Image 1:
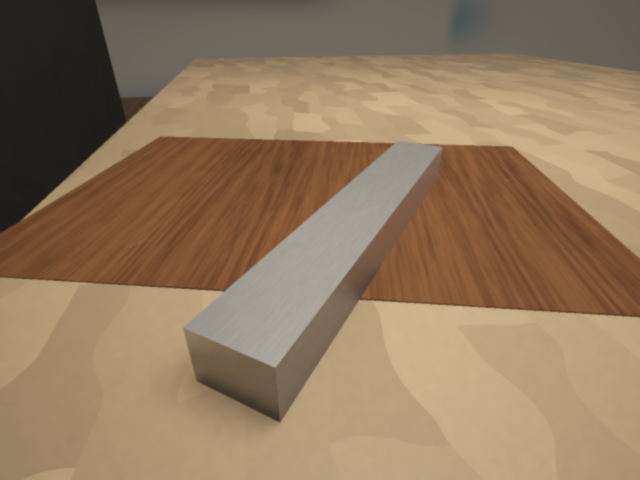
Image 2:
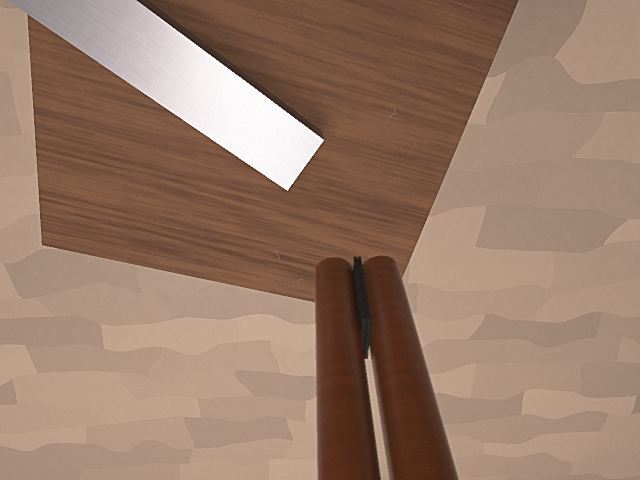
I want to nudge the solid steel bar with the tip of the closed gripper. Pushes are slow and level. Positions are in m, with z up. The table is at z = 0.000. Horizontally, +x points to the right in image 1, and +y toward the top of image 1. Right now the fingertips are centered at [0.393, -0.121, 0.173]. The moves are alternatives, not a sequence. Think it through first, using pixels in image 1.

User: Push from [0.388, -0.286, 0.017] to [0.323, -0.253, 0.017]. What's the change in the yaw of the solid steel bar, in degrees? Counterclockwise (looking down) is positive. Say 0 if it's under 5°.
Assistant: Center of mass: [364, 221]
Path: [453, 243] to [336, 216]
Looking along the push, its line passes 0.005 m left of the center of mass.
Pushing on the left turns it clockwise.
Answer: -15

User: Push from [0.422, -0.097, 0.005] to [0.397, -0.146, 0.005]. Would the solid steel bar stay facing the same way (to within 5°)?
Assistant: Center of mass: [364, 221]
Path: [428, 156] to [413, 173]
The line of the push goes through the center of mass.
That leaves almost no lever to turn it.
Answer: Yes

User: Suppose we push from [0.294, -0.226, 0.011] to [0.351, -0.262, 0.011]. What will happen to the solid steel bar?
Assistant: Center of mass: [364, 221]
Path: [293, 205] to [380, 231]
The line of the push goes through the center of mass.
That leaves almost no lever to turn it.
Answer: It slides along with almost no turn.

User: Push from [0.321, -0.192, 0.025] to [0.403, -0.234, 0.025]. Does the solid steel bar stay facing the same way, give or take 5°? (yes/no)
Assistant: Center of mass: [364, 221]
Path: [330, 169] to [453, 192]
Looking along the push, its line passes 0.048 m left of the center of mass.
Pushing on the left turns it clockwise.
Answer: no
